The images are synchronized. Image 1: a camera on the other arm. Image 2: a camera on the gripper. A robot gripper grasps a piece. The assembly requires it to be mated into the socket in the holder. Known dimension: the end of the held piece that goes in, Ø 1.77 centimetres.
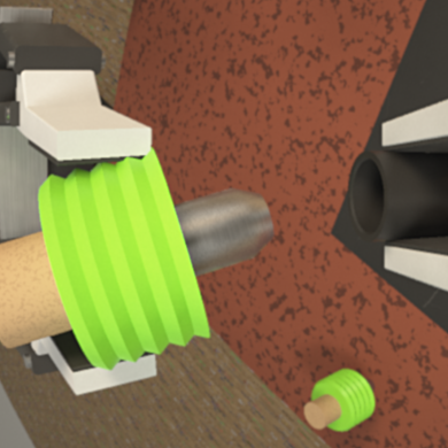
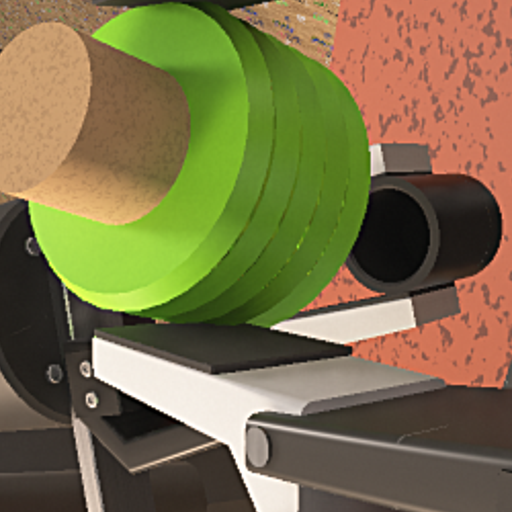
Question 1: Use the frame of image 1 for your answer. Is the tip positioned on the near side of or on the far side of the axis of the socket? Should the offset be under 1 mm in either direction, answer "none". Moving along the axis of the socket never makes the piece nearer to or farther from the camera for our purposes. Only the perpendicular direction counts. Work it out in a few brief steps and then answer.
Image 1: tip at (265, 216), socket at (366, 196)
Image 2: tip at (323, 218), socket at (387, 235)
Let g be the gap along the axis, d the offset away from image 1's camera, and s the offset downward in image 1
s ≈ 4.3 mm
In image 1 it looks 24.9 mm out along the axis: 0.9 g + 0.44 d - 0.01 s = 24.9
In image 2 it looks 10.8 mm out along the axis: 0.51 g - 0.86 d + 0.09 s = 10.8
Solving: g = 26.1 mm, d = 3.4 mm
Final answer: far side

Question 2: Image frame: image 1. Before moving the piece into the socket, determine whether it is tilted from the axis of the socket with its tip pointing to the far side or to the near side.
near side

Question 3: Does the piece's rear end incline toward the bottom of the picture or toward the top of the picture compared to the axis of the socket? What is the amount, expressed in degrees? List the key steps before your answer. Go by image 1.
Tip at (265, 216)
50 mm back along its center line: (68, 276)
If it were straight, that would be at (58, 221)
The difference has a component of 56.1 px toward the bottom of the picture
At about 4.39 px/mm, that's 56.1 / 4.39 = 12.8 mm
Its rear end leans asin(12.8 / 50) = 15° that way, so its tip points toward the top of the picture
Final answer: 15° down

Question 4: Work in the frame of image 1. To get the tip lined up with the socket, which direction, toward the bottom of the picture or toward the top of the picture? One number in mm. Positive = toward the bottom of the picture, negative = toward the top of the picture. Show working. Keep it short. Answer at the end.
Tip at (265, 216), socket at (366, 196)
Gap along the axis ≈ 26.2 mm
Pushed straight in, it lands at (361, 212)
Its miss has a component of 16.4 px toward the bottom of the picture
Scale that way ≈ 3.85 px/mm
Offset = 16.4 / 3.85 = 4.3 mm
Final answer: -4.3
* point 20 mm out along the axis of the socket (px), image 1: (292, 198)
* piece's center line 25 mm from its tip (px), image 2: (237, 185)
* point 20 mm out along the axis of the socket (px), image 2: (332, 243)
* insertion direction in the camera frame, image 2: [0.72, 0.02, 0.70]
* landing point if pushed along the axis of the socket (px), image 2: (396, 211)

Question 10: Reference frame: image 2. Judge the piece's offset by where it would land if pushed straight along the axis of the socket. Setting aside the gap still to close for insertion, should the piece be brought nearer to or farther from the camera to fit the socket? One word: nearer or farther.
farther

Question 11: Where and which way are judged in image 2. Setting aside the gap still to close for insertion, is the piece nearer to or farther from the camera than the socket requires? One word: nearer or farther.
nearer

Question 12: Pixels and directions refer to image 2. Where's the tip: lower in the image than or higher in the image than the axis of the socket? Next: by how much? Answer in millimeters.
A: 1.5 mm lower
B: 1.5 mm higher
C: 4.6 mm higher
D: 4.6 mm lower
C
